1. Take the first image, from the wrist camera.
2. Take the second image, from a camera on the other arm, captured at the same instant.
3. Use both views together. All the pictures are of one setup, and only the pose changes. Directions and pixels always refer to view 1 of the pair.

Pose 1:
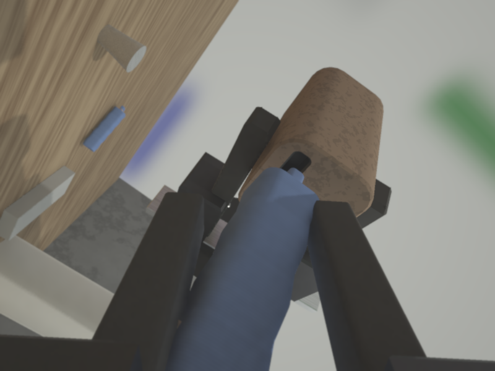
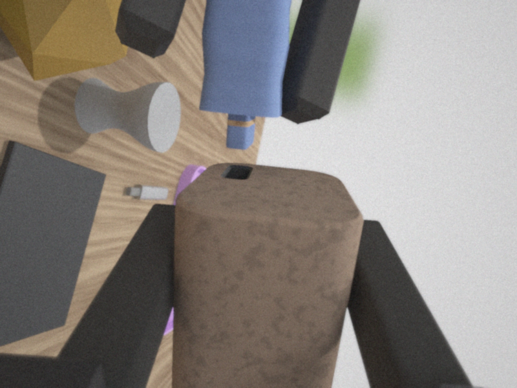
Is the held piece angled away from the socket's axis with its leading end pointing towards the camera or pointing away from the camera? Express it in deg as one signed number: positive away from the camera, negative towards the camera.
0

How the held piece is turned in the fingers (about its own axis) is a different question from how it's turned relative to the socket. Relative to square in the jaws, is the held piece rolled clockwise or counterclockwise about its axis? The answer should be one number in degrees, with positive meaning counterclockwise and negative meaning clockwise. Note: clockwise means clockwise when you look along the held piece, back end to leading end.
-28

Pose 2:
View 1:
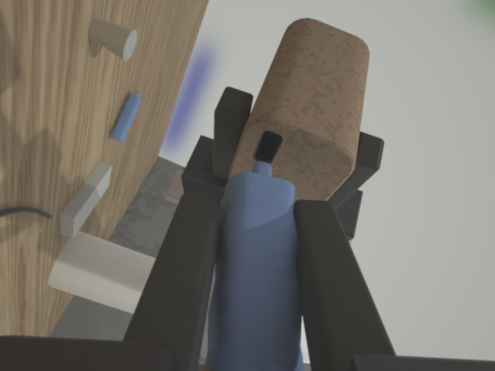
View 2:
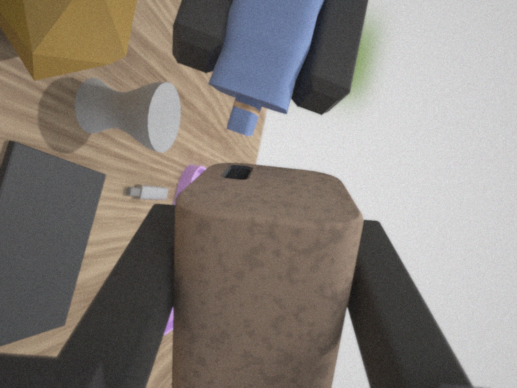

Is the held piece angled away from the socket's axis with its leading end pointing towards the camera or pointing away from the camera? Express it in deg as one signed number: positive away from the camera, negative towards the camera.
6

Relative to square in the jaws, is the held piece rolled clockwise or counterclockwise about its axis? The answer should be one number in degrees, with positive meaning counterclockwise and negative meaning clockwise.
-14

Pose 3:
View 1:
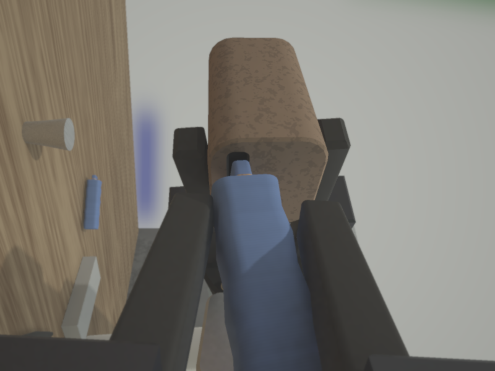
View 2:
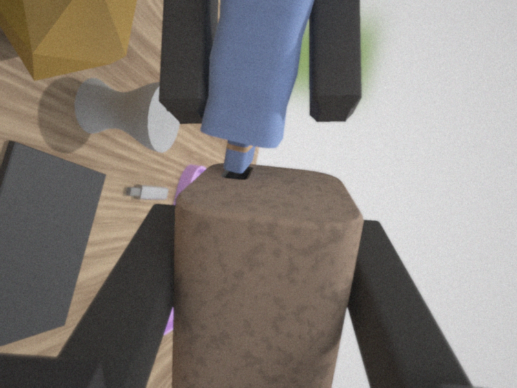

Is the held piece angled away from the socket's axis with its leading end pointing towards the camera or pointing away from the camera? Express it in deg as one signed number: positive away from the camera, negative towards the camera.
-5

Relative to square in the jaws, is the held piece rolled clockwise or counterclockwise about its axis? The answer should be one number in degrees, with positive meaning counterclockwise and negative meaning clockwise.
-6

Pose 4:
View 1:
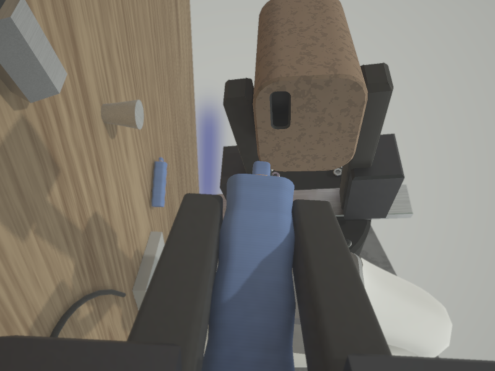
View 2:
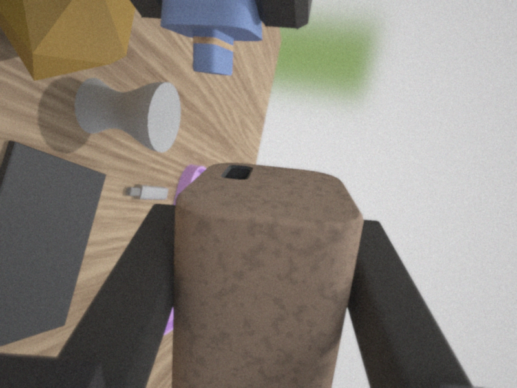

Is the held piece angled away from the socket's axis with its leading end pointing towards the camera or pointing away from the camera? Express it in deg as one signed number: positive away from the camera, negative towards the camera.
0

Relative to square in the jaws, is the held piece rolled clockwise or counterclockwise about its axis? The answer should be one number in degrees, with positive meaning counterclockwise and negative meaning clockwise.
0
